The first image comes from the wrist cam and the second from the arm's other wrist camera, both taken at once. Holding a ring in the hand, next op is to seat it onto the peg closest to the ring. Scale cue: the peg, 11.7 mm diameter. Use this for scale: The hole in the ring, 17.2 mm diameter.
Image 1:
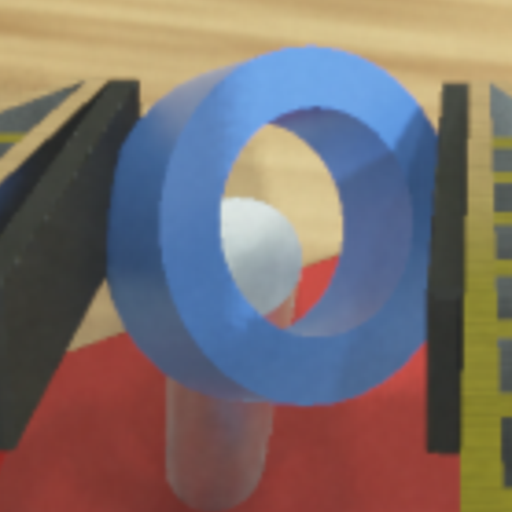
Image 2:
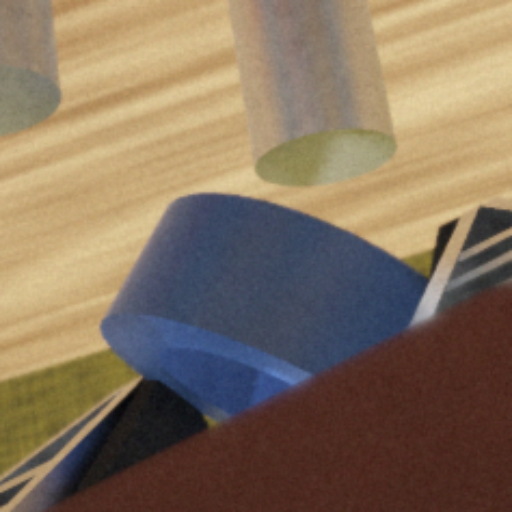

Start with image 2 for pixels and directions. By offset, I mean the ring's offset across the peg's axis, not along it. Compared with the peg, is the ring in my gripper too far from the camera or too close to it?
It's too close to the camera.
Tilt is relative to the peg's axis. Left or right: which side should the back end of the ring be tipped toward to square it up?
Right
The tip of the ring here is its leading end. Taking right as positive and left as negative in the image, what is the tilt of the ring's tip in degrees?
34°
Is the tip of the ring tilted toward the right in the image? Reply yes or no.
yes
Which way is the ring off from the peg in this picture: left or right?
left
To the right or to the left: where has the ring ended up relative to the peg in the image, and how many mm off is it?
To the left, 1.9 mm
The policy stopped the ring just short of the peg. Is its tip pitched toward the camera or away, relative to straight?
Its tip is pitched away from the camera.
